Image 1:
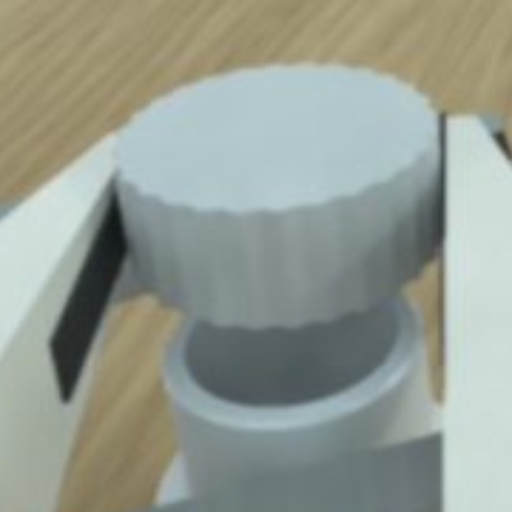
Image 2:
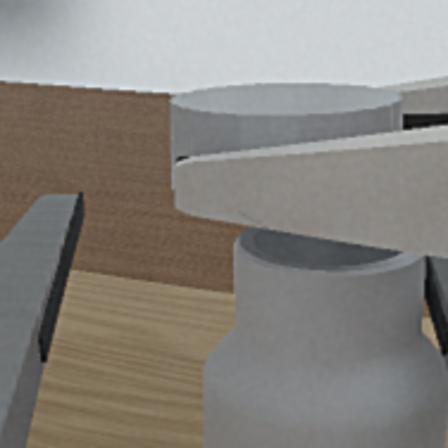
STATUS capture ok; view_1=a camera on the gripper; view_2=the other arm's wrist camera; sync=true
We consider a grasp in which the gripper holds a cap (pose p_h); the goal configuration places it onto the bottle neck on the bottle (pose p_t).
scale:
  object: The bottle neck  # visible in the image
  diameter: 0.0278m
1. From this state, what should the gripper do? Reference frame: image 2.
Swing the cap's tail end 2° toward the camera, pivoting on its leading end. Move the cap 6 mm right. Then push it straight on.
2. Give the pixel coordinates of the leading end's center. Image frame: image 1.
x=288, y=238
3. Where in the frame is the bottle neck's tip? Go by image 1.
x=291, y=337
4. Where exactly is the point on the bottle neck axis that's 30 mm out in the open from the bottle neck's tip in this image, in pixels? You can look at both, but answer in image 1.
x=245, y=80
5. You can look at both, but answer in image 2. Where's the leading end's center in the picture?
x=287, y=185
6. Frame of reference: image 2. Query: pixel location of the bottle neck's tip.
x=330, y=239
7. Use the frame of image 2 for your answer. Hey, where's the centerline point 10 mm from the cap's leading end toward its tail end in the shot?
x=286, y=116
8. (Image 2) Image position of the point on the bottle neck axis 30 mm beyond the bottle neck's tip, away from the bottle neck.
x=335, y=35
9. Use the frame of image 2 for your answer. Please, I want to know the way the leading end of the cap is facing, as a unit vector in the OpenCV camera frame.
[0.02, 0.99, 0.10]
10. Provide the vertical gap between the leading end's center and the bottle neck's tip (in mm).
8 mm
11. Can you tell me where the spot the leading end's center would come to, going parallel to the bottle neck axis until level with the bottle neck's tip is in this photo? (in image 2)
x=286, y=238
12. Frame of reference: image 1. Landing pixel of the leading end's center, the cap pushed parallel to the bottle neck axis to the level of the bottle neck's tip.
x=299, y=301
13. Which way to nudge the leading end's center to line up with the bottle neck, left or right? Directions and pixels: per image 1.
left
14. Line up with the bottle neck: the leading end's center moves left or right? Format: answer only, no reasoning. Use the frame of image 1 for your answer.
left
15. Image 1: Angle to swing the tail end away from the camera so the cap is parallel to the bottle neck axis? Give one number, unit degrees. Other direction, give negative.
-1
